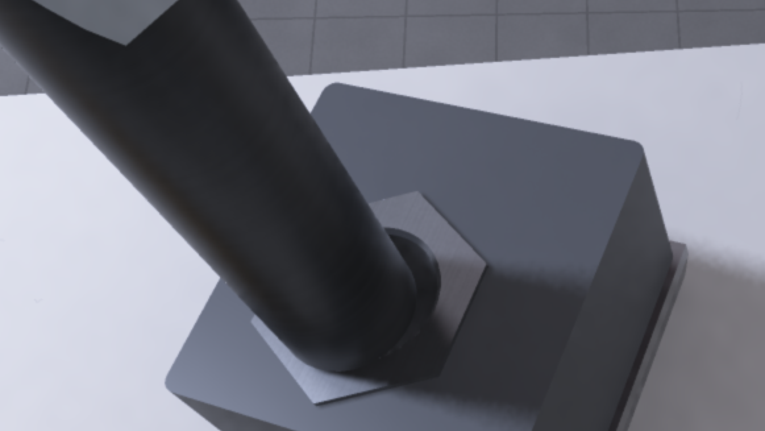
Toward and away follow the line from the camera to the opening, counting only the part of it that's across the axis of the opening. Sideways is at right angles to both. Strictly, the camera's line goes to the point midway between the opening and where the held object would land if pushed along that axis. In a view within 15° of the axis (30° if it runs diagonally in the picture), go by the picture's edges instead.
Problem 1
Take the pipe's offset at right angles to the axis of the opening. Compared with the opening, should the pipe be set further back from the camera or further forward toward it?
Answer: Further back
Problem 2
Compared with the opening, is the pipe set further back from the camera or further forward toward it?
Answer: Further forward
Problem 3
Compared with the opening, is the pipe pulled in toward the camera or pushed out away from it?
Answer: Pulled in
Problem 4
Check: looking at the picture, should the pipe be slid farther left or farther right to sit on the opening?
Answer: Farther right
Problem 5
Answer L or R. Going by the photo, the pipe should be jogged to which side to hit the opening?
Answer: R
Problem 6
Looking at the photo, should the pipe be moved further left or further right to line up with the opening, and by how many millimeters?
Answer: Further right, 5 mm
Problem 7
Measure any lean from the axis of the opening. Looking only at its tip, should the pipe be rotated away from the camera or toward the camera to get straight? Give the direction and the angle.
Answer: Toward the camera, 2°
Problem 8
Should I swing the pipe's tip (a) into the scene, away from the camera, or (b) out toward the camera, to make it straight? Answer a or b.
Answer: b
